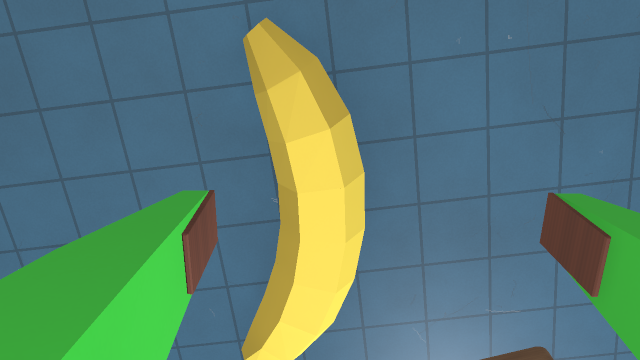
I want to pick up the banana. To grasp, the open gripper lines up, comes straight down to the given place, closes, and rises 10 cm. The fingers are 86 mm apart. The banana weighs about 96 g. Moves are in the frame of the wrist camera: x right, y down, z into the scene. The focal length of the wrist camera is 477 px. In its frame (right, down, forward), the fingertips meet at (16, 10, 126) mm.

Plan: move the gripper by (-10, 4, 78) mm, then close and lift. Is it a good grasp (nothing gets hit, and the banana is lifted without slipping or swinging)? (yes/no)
yes

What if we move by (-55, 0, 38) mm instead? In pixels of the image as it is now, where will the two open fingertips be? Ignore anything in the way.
(81, 207) and (331, 209)

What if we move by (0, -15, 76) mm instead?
(255, 166) and (459, 167)

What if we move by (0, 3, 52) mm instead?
(246, 212) and (477, 213)

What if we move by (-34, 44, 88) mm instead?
(183, 299) and (375, 301)

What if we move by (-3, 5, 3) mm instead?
(205, 234) and (525, 236)

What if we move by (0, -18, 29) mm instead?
(235, 153) and (501, 155)

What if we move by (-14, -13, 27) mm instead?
(190, 167) and (459, 169)
